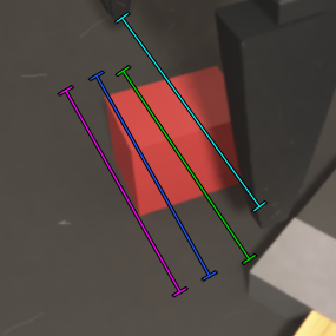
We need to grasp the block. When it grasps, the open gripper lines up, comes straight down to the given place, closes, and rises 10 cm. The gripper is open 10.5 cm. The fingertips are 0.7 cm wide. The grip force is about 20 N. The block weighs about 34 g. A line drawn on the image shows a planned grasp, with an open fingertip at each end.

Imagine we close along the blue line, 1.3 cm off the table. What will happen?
It's held firmly, and lifts cleanly.
